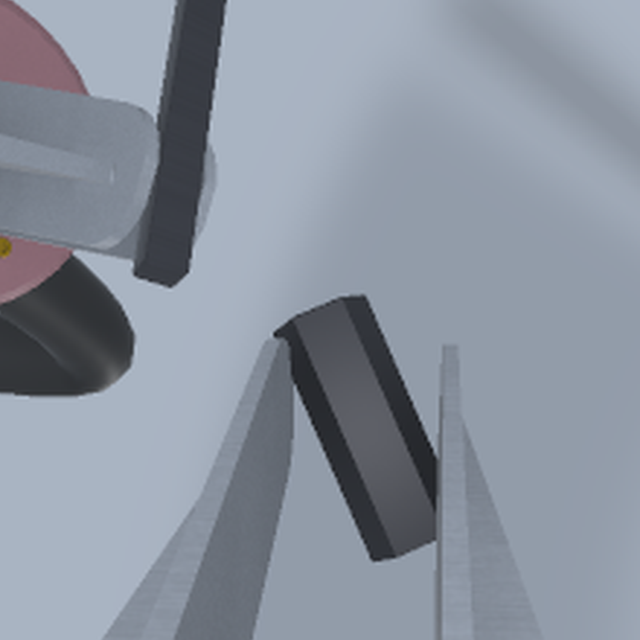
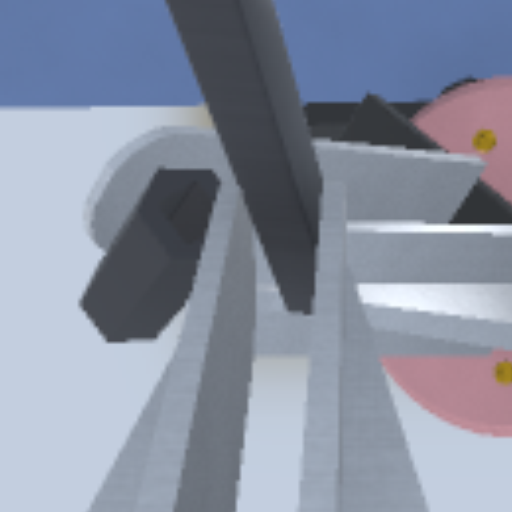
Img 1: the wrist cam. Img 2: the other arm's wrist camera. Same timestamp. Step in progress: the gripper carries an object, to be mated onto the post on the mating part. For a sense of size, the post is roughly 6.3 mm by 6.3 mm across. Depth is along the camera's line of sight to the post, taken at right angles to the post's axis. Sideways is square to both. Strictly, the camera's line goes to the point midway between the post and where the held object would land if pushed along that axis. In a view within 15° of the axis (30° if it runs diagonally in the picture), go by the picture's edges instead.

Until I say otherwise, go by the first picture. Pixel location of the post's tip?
(160, 276)
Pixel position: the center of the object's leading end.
(318, 312)
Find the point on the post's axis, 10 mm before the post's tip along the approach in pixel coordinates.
(150, 341)
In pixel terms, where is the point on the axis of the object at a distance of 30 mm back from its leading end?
(401, 503)
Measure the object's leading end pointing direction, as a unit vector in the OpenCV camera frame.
[-0.40, -0.92, 0.00]
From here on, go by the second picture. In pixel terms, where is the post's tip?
(318, 294)
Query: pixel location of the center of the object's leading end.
(192, 212)
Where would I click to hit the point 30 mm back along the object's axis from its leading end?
(135, 289)
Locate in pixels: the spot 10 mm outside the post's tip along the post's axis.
(331, 331)
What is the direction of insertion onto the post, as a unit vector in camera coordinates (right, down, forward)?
[-0.10, -0.48, -0.87]
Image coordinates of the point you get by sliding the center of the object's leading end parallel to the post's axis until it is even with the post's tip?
(185, 198)
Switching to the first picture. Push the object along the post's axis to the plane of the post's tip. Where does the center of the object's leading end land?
(320, 291)
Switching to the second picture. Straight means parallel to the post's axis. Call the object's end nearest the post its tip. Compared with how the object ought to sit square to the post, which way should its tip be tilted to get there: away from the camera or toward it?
Away from the camera
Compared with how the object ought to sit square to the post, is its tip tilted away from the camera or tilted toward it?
Toward it
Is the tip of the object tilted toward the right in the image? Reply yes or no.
yes
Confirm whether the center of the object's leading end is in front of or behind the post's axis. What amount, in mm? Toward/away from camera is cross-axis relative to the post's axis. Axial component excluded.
behind, 20.1 mm
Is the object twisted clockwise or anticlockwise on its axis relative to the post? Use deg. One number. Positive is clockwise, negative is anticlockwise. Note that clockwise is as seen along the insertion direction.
-35
